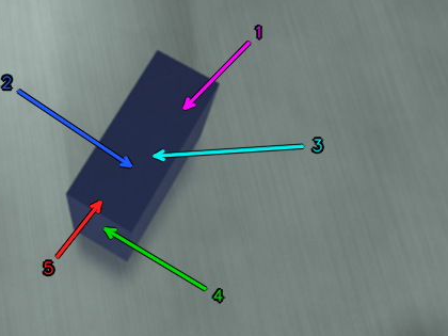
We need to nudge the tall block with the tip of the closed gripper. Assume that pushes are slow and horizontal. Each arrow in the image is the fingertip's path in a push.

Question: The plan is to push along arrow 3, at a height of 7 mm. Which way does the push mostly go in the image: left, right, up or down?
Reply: left

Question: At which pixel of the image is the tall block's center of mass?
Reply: [141, 161]

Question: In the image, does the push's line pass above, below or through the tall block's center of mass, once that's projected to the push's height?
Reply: Above it

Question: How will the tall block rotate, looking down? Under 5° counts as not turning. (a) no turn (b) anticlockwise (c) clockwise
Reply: b
